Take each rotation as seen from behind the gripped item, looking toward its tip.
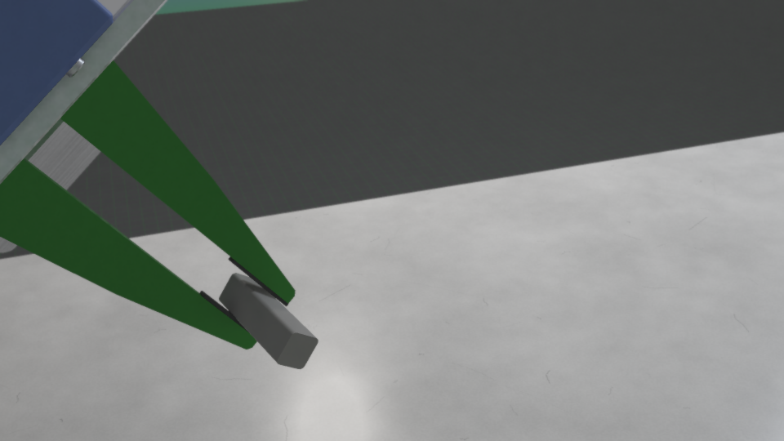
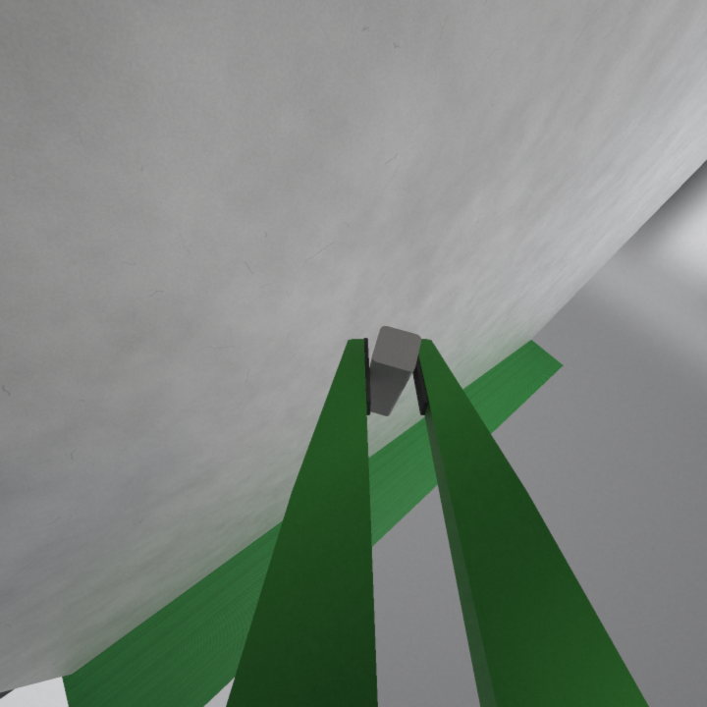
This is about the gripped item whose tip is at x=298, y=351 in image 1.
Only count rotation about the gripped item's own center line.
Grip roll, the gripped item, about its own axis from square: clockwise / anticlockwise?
clockwise

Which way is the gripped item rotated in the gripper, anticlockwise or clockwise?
clockwise

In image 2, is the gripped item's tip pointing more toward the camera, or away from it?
away
